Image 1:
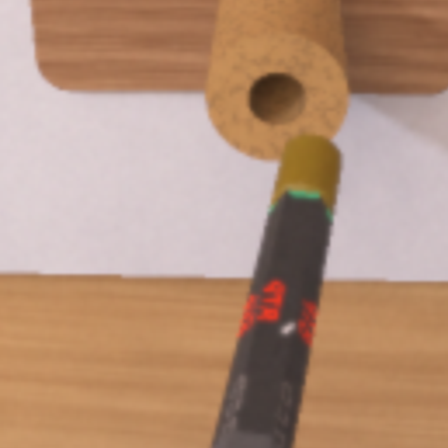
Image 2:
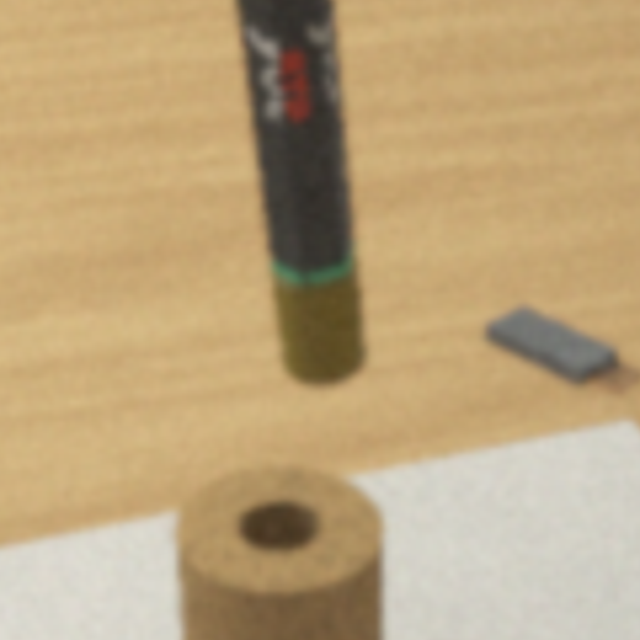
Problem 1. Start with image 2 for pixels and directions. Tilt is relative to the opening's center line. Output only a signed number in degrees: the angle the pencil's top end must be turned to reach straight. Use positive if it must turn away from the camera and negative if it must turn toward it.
9
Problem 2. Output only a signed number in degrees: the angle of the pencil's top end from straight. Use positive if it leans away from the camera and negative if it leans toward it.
-9
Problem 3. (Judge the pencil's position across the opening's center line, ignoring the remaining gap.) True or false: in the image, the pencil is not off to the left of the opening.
True
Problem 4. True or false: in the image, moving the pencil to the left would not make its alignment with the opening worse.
True
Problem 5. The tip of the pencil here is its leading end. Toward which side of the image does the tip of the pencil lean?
Right
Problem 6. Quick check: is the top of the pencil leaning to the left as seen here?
Yes.
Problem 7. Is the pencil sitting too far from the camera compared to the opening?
Yes
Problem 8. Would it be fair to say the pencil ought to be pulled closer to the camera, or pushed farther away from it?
pulled
